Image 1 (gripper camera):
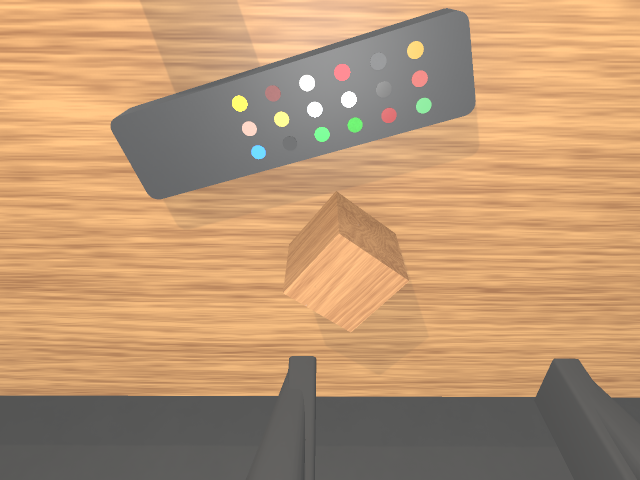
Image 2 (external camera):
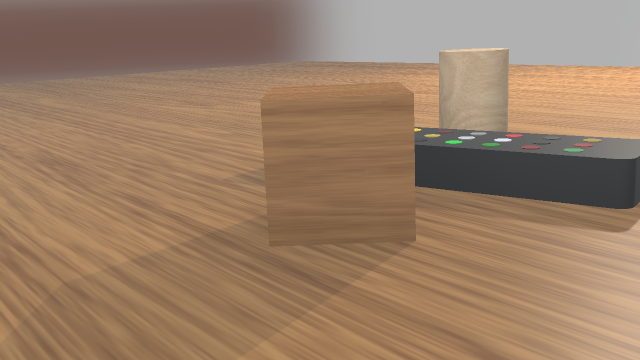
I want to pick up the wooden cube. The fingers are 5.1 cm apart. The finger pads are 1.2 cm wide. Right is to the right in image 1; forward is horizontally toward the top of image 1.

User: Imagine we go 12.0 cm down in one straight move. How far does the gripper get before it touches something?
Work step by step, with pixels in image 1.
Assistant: Path of the gripper's tip: (429, 378) to (372, 169)
Height above the table: 14.6 cm to 2.6 cm
Nothing is in the way.
Answer: All the way
